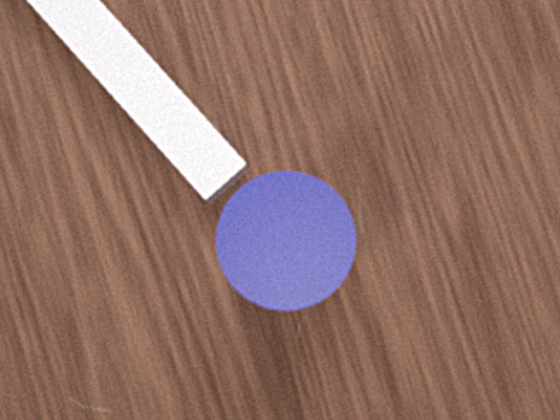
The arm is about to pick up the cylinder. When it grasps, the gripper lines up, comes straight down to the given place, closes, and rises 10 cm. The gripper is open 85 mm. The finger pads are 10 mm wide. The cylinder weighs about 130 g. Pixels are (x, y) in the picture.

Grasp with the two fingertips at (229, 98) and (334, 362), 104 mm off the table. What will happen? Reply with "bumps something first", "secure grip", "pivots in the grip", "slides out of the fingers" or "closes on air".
closes on air
